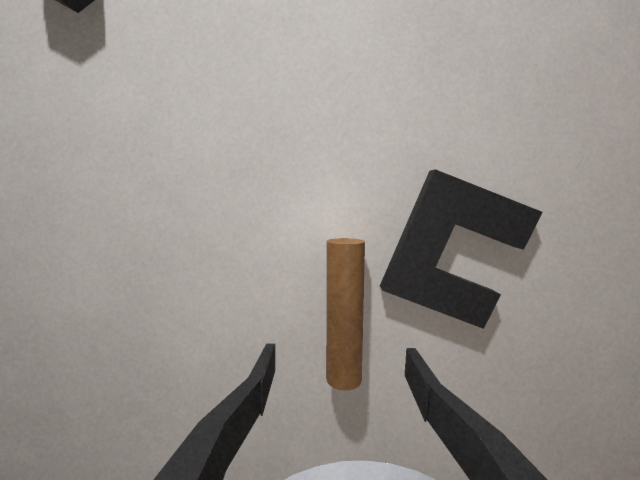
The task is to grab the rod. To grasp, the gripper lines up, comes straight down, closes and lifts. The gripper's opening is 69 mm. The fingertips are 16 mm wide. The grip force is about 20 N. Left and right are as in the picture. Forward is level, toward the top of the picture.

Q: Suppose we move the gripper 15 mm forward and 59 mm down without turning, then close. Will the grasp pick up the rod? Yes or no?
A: Yes

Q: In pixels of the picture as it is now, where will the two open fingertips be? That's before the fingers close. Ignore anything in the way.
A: [289, 293] and [384, 296]

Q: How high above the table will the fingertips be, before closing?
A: 17 mm

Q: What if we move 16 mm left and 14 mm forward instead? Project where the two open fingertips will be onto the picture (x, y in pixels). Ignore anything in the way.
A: [244, 332] and [375, 336]

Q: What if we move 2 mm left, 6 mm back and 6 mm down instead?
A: [273, 360] and [397, 364]

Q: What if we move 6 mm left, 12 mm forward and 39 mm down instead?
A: [275, 307] and [380, 310]
